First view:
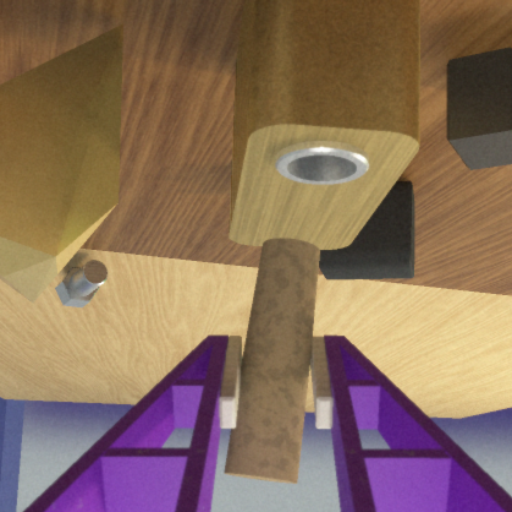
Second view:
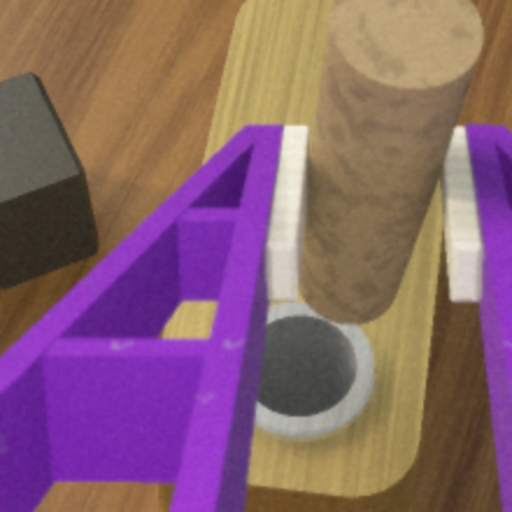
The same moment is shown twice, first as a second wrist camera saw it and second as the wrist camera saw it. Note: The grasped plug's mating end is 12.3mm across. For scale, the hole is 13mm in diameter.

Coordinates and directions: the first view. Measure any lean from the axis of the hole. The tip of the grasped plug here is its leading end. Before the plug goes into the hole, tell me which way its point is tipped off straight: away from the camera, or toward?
Away
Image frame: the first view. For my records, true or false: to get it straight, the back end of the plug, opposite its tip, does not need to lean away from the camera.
False
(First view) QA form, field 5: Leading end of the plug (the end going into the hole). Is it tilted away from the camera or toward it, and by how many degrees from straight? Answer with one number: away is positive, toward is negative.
2°
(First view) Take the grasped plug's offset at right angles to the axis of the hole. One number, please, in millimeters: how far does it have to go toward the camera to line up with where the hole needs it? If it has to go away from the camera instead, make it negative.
+2 mm
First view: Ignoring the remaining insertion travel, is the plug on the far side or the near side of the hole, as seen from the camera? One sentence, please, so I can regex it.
It is on the far side.
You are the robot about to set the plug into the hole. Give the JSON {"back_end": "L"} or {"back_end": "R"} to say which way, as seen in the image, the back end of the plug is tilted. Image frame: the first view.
{"back_end": "L"}
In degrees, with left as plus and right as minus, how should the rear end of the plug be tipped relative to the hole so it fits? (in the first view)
-6°
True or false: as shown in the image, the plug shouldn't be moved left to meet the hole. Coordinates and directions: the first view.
True
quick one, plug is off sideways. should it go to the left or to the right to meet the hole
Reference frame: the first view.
to the right
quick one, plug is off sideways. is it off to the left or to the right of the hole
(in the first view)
to the left
